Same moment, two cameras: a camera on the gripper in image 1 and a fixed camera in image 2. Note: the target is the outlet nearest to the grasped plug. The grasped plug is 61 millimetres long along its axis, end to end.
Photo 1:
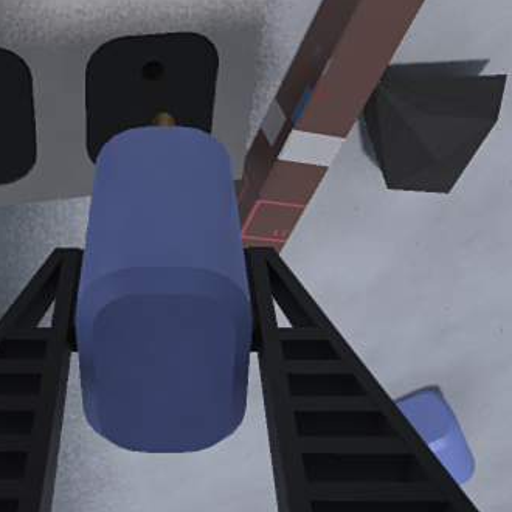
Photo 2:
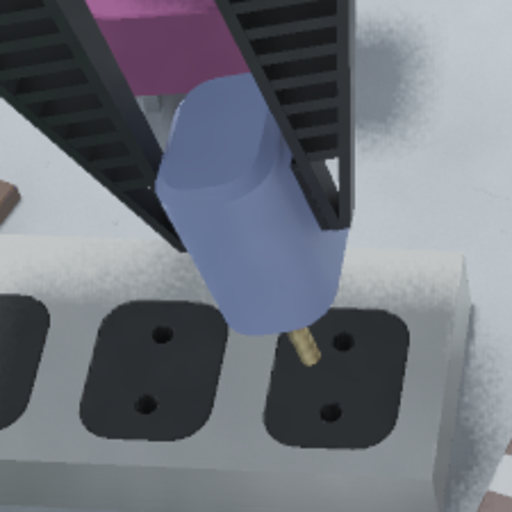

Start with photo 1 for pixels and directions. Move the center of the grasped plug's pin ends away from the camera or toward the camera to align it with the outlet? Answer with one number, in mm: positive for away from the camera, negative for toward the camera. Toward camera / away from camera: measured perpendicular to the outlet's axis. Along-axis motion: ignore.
1
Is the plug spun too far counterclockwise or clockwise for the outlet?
Counterclockwise
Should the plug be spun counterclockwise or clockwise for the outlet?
Clockwise
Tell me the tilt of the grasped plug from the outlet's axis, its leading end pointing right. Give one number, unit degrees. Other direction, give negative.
10
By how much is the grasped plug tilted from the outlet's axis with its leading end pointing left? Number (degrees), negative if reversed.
-10
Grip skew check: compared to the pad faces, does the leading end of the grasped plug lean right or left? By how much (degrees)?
0°
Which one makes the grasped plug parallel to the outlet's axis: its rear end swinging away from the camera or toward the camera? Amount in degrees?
away, 11°
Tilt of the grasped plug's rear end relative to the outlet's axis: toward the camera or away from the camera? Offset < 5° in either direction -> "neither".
toward
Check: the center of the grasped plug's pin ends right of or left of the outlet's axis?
left
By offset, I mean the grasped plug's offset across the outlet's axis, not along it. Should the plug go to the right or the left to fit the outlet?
It should go to the right.
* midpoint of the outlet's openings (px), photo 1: (151, 106)
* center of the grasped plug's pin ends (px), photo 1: (163, 160)
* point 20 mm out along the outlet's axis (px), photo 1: (171, 159)
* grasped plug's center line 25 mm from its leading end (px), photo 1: (163, 231)
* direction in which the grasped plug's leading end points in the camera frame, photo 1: [0.02, -0.54, 0.84]
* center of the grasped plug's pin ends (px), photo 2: (318, 326)
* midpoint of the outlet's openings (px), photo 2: (337, 376)
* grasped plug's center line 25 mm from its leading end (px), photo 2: (279, 249)
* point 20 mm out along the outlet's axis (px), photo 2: (325, 326)
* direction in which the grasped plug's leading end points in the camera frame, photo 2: [0.25, 0.71, 0.66]
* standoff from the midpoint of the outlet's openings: 20 mm
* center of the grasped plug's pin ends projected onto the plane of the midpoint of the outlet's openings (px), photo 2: (330, 375)
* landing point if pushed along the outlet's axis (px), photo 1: (144, 106)
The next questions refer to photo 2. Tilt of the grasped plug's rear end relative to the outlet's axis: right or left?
left
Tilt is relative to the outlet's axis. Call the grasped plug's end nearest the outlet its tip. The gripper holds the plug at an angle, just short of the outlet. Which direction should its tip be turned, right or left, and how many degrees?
Left, 10 degrees
